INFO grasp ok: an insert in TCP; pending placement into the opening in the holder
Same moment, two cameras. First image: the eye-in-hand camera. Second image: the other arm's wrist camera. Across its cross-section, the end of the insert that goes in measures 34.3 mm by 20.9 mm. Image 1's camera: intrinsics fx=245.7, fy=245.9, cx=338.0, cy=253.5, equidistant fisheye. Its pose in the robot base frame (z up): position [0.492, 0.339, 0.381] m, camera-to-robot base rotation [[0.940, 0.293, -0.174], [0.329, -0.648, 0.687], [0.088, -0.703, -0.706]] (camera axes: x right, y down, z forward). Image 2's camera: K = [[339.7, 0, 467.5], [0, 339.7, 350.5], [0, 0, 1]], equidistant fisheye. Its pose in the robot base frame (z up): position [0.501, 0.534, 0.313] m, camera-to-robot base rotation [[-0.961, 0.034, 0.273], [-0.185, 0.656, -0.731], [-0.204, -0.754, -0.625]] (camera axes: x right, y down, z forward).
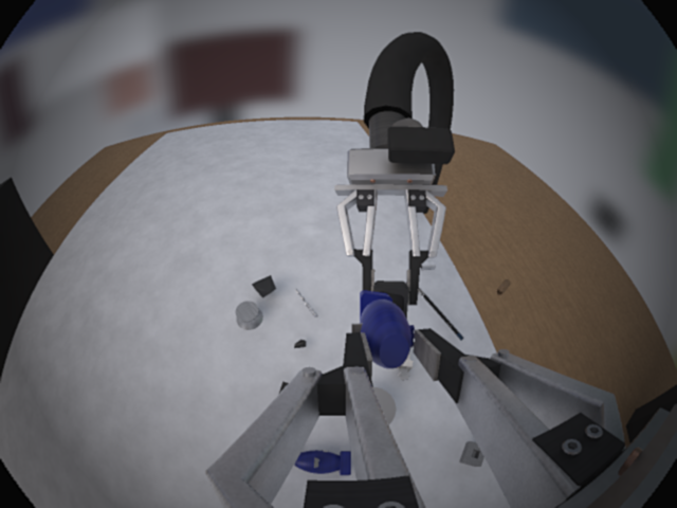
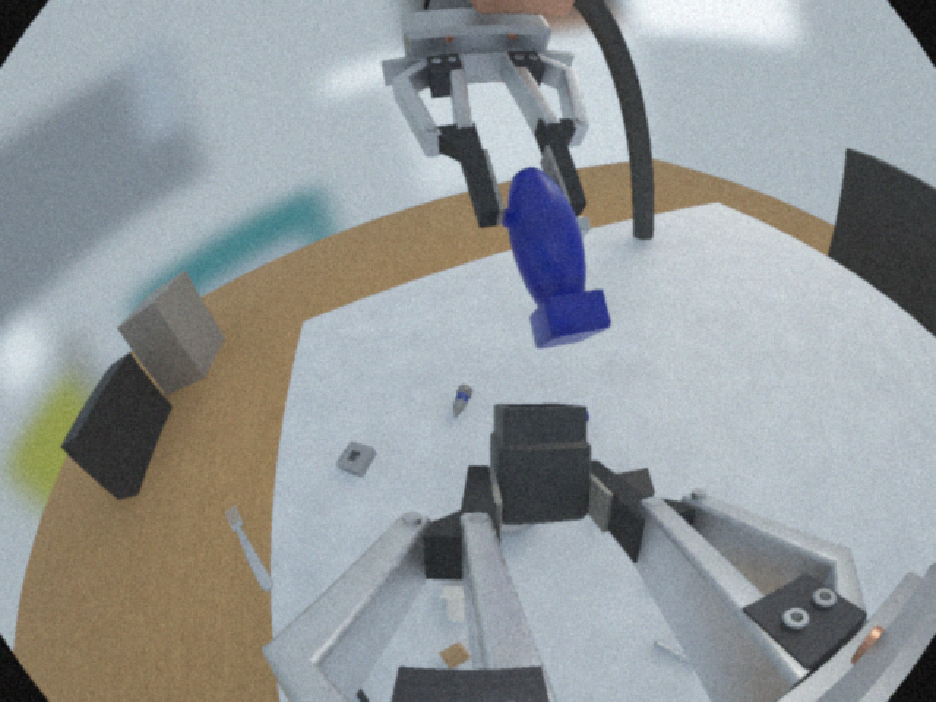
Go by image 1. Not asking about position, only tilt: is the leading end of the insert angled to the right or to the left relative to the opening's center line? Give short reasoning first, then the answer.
Leading end at x=373, y=313
50 mm back along its center line: x=386, y=337
If it were straight, that would be at x=369, y=336
The difference has a component of 17.1 px to the right
At about 1.93 px/mm, that's 17.1 / 1.93 = 8.9 mm
Its back end leans asin(8.9 / 50) = 10° that way, so its leading end points to the left
Final answer: left
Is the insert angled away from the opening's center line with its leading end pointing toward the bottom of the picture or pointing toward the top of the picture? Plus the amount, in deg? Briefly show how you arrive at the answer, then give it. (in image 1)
Leading end at x=373, y=313
50 mm back along its center line: x=386, y=337
If it were straight, that would be at x=369, y=336
The difference has a component of 0.6 px toward the bottom of the picture
At about 1.79 px/mm, that's 0.6 / 1.79 = 0.3 mm
Its back end leans asin(0.3 / 50) = 0° that way
Final answer: 0°
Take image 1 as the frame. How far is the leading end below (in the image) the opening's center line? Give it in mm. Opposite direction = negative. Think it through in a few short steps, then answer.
Leading end at x=373, y=313, opening at x=390, y=312
Gap along the axis ≈ 23.4 mm
Pushed straight in, it lands at x=375, y=306
Its miss has a component of 6.6 px toward the top of the picture
Scale that way ≈ 1.2 px/mm
Offset = 6.6 / 1.2 = 5.5 mm
Final answer: -5.5
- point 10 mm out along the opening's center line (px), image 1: x=390, y=316
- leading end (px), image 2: x=570, y=339
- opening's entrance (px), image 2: x=534, y=405
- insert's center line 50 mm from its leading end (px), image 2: x=538, y=217
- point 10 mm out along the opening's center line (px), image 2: x=534, y=378
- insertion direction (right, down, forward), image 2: [0.00, 0.99, -0.12]
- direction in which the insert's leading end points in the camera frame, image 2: [0.18, 0.98, -0.12]
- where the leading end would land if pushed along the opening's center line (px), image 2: x=571, y=404
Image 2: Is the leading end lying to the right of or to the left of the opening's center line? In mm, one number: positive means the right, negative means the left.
13.4
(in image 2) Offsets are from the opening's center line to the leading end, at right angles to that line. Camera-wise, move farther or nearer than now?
Farther
